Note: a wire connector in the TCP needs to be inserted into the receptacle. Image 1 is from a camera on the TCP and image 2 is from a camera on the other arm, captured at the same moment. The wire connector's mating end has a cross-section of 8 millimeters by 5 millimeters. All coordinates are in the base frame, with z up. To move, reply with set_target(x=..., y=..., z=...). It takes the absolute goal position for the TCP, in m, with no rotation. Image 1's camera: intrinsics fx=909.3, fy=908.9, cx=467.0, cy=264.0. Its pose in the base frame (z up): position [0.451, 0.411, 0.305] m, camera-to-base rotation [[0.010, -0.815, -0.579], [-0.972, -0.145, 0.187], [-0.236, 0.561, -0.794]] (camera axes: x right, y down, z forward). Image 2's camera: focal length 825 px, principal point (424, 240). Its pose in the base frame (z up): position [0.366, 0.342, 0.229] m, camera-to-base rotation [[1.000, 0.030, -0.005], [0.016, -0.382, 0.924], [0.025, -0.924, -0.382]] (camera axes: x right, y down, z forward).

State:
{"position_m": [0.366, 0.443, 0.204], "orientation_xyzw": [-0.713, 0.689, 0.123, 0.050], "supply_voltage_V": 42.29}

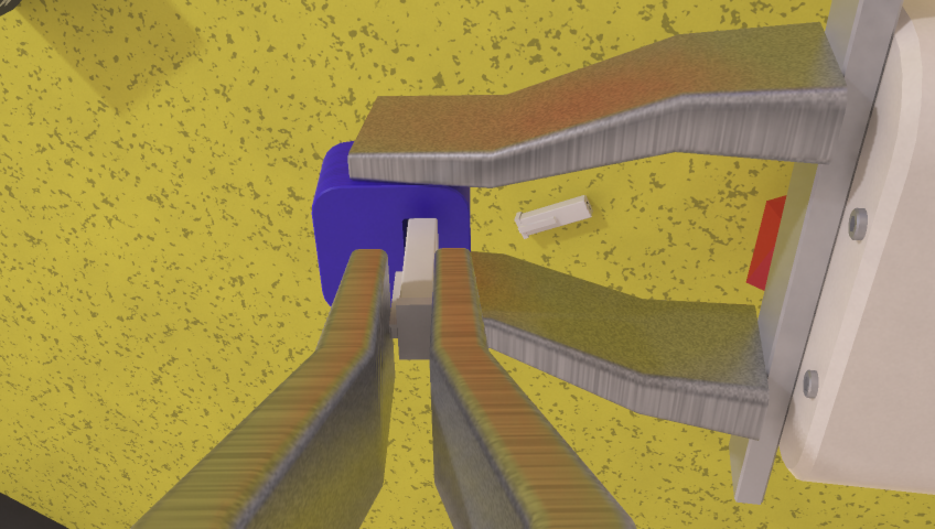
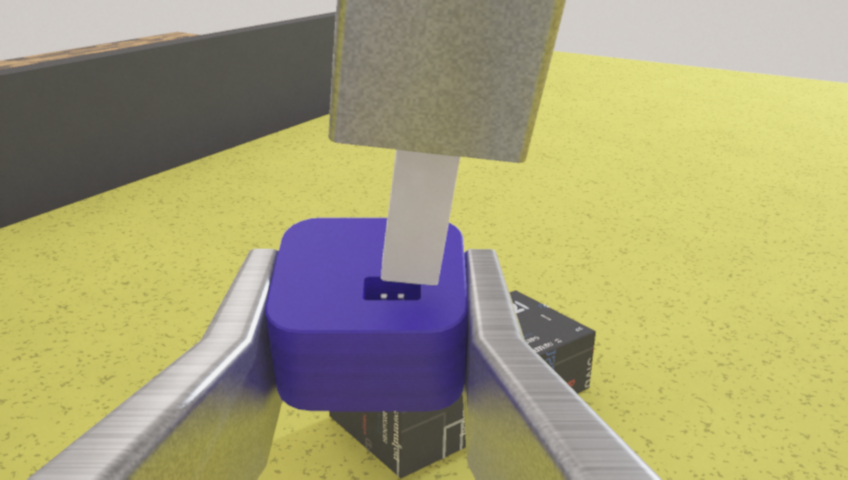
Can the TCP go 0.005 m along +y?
set_target(x=0.366, y=0.448, z=0.204)
